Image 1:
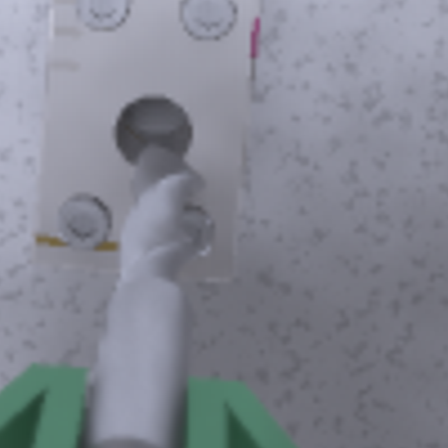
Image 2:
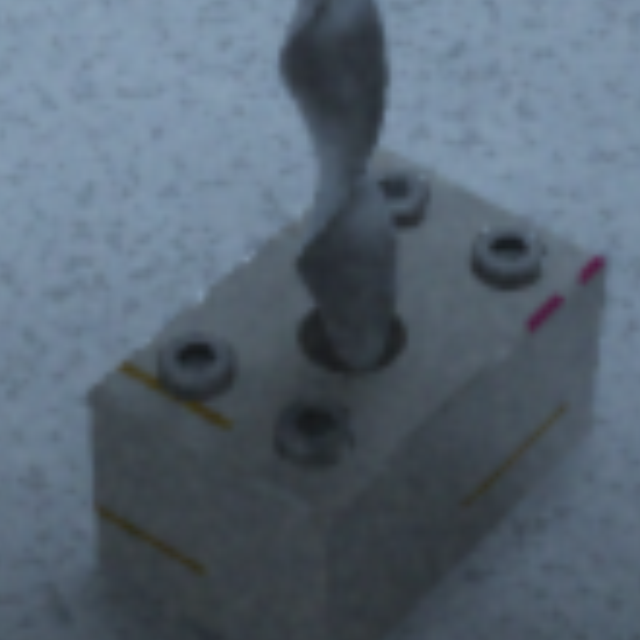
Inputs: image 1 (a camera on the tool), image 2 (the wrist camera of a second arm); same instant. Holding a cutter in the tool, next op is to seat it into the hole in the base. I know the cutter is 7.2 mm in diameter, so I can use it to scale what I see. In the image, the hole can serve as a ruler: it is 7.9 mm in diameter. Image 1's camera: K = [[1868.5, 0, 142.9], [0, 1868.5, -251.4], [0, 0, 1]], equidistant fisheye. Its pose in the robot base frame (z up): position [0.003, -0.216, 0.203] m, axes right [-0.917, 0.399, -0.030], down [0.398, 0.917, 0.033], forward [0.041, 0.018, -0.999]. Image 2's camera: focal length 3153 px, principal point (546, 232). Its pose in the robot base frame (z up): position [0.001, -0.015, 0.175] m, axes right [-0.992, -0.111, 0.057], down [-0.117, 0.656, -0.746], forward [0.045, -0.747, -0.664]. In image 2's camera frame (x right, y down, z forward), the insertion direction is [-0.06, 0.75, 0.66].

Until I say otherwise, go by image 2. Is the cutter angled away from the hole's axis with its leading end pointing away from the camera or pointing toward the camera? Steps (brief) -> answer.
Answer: If it were straight, the cutter would be seen about 46° from end-on
It's seen about 44° from end-on
Its back end leans 46 - 44 = 2° toward the camera, so its leading end points away from the camera
So: Away
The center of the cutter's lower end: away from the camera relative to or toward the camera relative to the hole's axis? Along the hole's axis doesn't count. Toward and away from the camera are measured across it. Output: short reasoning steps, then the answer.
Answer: Image 2: leading end at (352, 336), hole at (352, 335)
Image 1: leading end at (171, 170), hole at (153, 133)
Let g be the gap along the axis, d the offset away from image 2's camera, and s the offset to the right in image 2
s ≈ 0.0 mm
In image 2 it looks 0.0 mm out along the axis: 0.72 g + 0.69 d = 0.0
In image 1 it looks 3.5 mm out along the axis: 0.24 g - 0.77 d - 0.59 s = 3.5
Solving: g = 3.4 mm, d = -3.5 mm
So: Toward
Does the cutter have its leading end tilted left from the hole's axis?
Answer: No
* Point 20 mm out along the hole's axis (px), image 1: (148, 185)
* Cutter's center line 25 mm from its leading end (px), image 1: (157, 262)
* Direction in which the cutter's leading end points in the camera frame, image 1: [0.06, -0.11, 0.99]
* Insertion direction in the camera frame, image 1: [0.03, -0.03, 1.00]
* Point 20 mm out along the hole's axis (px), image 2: (356, 120)
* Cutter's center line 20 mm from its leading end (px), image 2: (337, 125)
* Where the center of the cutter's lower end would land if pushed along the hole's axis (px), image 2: (351, 369)
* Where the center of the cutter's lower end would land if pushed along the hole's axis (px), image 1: (171, 161)
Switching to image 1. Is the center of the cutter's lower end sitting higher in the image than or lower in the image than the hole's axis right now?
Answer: Lower
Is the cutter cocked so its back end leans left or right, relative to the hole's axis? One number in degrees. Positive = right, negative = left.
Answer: -2
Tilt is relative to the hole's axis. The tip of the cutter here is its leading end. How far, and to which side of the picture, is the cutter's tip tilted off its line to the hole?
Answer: 2° to the right
